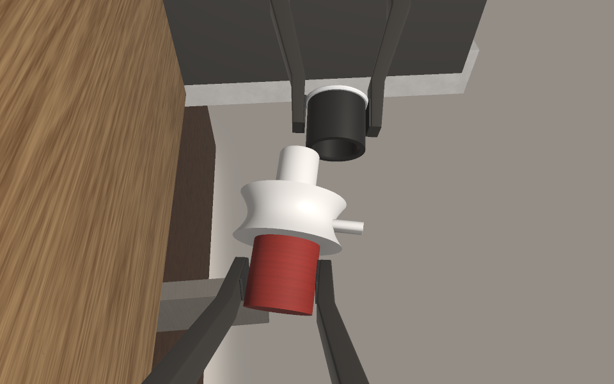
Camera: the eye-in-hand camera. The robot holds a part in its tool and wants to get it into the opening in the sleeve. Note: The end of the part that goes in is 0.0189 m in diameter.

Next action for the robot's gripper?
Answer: Tilt the part's tail end 5° right, pivoting on its leading end. Shift the part 16.7 mm right. Then slide it straight in.
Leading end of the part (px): x=299, y=153
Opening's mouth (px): x=335, y=150
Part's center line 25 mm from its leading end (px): x=292, y=203
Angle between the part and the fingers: 43°
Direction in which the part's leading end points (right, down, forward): [0.12, -0.94, 0.33]
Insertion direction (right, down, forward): [0.04, -0.95, 0.32]
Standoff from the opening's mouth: 2.9 mm
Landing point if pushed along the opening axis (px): x=300, y=148
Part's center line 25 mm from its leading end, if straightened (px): x=297, y=204
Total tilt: 5°
